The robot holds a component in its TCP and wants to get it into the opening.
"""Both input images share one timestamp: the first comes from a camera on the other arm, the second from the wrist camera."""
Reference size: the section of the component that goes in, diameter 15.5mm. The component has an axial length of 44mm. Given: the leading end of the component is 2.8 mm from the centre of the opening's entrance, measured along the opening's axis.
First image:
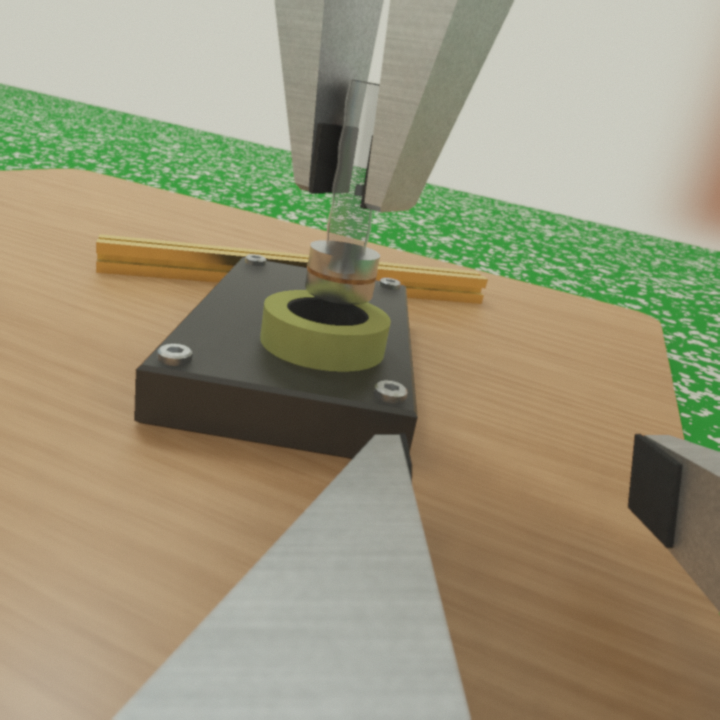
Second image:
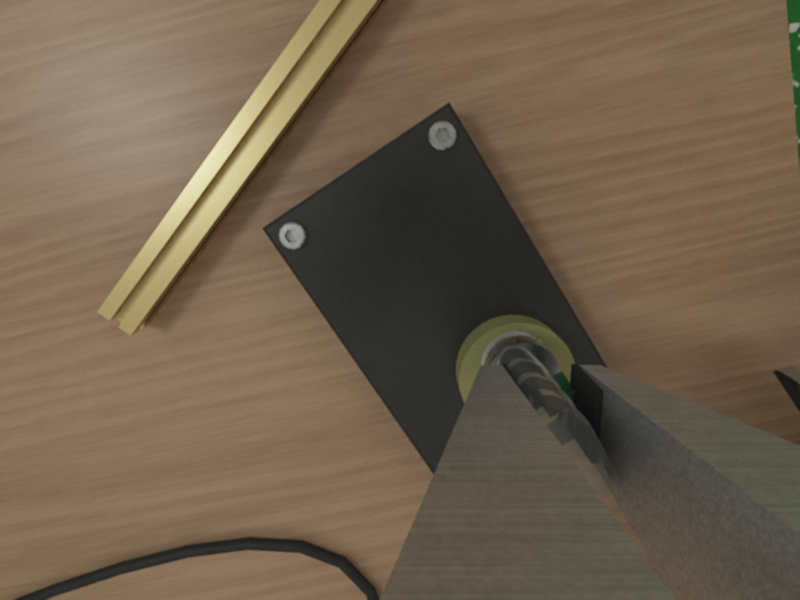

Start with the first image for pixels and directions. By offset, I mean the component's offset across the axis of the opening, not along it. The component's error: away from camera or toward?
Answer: Away from the camera.
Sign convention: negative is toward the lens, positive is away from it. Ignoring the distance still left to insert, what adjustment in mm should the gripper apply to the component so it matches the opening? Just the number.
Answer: -5.1
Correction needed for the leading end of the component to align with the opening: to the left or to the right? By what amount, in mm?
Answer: 1.7 mm left
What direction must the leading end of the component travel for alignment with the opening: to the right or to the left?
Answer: left
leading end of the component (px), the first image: (338, 293)
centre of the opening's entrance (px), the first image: (328, 310)
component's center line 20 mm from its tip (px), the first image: (352, 204)
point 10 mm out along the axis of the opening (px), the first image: (335, 266)
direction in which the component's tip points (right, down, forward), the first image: [-0.17, 0.91, 0.38]
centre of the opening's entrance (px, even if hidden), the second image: (517, 379)
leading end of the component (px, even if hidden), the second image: (514, 362)
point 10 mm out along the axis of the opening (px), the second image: (527, 395)
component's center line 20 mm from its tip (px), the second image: (535, 395)
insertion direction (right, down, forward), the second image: [0.00, -0.21, 0.98]
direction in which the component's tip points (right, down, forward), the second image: [0.00, -0.21, 0.98]
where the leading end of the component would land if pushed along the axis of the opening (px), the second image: (511, 358)
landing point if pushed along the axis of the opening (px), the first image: (336, 304)
